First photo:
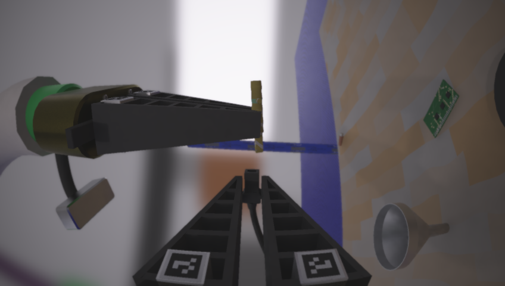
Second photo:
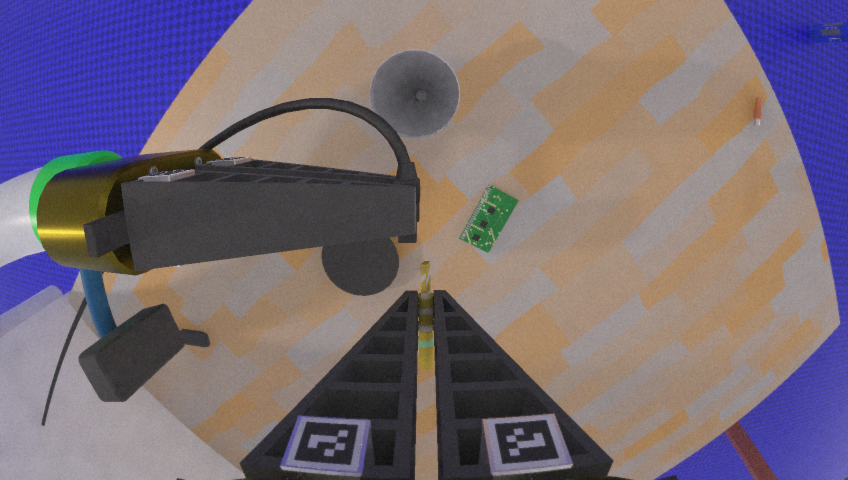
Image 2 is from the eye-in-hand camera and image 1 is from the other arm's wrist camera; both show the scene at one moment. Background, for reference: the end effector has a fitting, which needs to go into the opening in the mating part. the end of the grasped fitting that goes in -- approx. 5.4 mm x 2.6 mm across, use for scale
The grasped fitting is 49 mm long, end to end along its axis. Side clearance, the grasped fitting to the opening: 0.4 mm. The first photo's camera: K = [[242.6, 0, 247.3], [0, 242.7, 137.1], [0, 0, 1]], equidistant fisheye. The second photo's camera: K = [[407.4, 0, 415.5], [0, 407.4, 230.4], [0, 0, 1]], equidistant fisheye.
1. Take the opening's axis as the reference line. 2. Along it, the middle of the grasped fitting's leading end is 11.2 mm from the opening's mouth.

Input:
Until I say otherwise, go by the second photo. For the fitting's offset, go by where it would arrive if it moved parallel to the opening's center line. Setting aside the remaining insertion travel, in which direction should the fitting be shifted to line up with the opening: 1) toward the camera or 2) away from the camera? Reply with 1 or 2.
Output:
1
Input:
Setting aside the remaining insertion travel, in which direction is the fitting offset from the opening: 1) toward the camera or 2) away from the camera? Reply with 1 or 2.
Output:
2
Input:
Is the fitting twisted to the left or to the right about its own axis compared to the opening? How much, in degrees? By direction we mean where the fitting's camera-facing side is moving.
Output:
Unclear from this view: somewhere between 29° left and 1° right. A closer look or another angle would help.
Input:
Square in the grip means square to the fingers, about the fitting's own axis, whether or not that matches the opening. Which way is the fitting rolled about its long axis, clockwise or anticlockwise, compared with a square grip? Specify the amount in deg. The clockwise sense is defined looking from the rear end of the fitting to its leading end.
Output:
Unclear from this view: somewhere between 9° anticlockwise and 39° anticlockwise. I'd look again from closer, or from another side.
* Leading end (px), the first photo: (259,152)
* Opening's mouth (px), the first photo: (251,170)
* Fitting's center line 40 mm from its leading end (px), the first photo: (256,93)
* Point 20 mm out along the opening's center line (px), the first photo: (251,142)
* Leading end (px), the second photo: (425,262)
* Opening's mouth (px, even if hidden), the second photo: (407,239)
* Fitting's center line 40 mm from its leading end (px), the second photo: (426,348)
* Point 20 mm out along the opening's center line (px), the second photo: (409,287)
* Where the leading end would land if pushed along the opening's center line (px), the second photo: (425,236)
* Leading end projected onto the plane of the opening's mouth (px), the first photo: (259,167)
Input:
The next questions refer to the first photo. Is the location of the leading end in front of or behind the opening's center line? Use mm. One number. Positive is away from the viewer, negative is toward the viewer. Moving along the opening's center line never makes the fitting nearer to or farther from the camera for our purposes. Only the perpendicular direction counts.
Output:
6.4
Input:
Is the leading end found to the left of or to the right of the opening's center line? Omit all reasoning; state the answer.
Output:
Right
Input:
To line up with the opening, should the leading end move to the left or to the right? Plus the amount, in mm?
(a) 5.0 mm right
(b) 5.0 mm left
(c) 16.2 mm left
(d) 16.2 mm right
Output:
b
